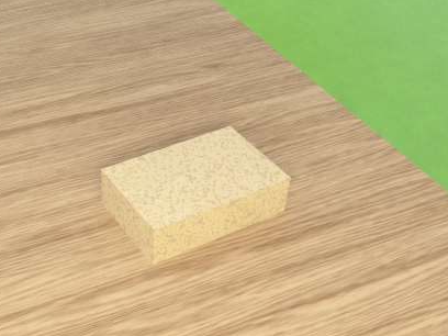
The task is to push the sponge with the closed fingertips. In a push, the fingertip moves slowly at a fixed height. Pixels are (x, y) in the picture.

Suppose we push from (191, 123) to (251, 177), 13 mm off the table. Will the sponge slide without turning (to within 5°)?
No
